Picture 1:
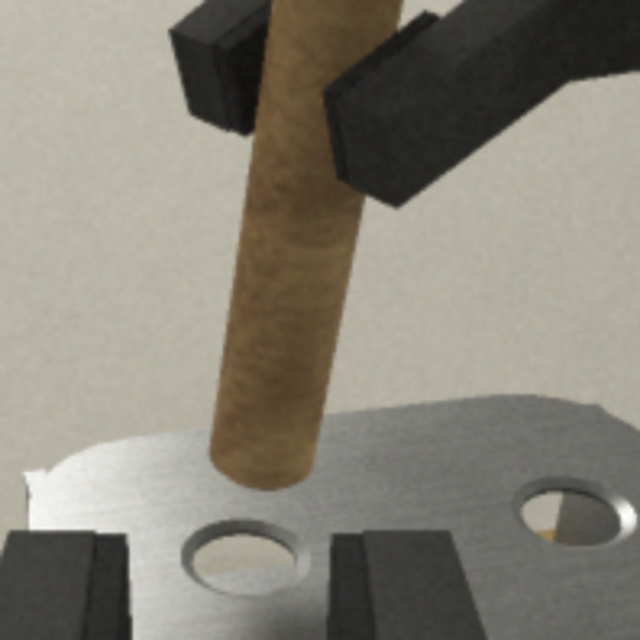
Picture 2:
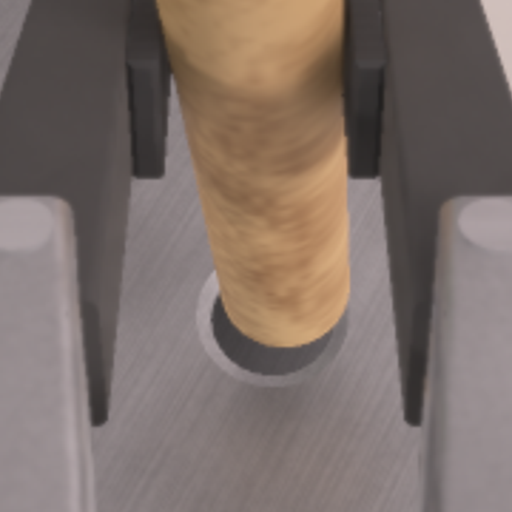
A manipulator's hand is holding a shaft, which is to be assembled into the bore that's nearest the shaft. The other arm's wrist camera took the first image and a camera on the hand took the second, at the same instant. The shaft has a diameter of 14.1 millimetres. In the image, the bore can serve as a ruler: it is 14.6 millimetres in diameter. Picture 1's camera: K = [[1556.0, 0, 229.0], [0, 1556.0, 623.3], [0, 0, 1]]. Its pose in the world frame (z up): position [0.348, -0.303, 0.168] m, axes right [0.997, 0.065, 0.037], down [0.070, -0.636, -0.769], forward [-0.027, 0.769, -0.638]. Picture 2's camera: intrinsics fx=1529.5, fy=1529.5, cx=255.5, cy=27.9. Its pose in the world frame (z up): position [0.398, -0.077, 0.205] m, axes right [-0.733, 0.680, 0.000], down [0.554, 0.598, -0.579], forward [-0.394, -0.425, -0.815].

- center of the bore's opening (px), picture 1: (245, 557)
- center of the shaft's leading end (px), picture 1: (259, 466)
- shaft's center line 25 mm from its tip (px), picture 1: (287, 298)
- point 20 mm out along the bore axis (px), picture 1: (252, 434)
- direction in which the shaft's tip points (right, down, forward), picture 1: [-0.13, 0.76, 0.63]
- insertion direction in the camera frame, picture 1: [-0.04, 0.77, 0.64]
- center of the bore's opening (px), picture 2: (272, 314)
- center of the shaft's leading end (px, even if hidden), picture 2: (285, 289)
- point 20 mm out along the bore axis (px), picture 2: (274, 234)
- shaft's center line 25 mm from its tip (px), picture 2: (273, 190)
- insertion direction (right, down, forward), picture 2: [0.00, 0.58, 0.82]
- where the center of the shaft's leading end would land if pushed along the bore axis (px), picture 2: (283, 338)
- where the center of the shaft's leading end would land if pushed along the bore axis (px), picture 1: (254, 544)
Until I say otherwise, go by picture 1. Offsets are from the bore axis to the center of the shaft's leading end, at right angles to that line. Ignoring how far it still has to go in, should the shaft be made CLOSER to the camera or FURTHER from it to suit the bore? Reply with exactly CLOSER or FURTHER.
CLOSER
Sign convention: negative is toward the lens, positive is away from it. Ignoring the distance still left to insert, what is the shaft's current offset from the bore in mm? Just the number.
3.1
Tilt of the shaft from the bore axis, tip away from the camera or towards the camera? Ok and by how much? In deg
0°
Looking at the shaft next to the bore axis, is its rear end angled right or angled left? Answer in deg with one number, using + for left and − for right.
-5
